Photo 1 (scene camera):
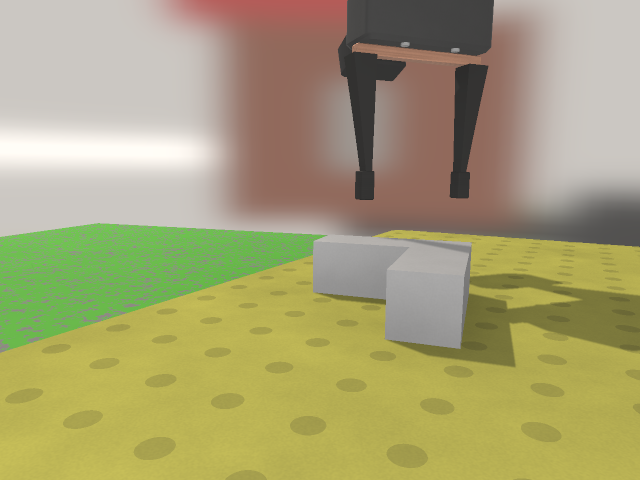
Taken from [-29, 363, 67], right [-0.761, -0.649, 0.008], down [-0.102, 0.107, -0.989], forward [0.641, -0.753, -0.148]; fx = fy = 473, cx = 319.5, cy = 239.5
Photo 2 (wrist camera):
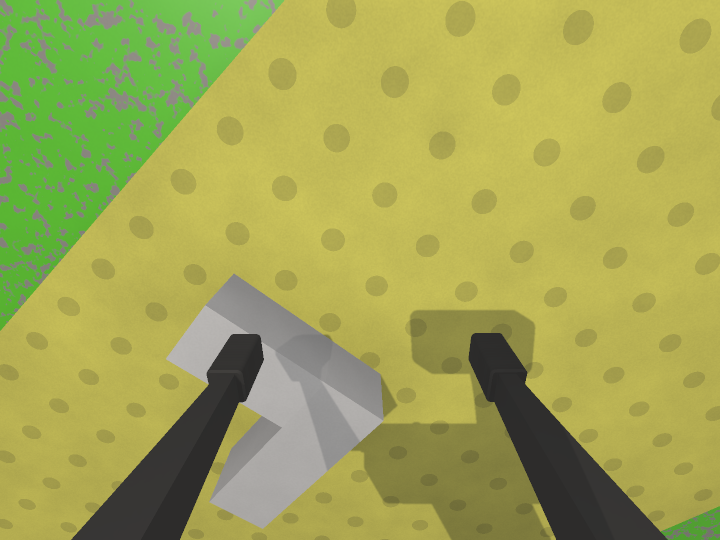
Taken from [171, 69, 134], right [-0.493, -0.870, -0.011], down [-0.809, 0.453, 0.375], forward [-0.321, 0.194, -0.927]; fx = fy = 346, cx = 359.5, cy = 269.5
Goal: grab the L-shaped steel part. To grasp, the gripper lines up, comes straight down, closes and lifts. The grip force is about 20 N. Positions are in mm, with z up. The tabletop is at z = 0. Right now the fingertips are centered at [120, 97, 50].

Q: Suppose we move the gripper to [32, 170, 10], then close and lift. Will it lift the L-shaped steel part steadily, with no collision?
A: No.

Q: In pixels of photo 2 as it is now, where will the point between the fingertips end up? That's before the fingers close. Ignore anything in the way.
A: [324, 485]

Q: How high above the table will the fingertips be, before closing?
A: 10 mm

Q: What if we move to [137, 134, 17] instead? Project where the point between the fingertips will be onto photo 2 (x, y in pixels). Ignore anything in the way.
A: [260, 304]
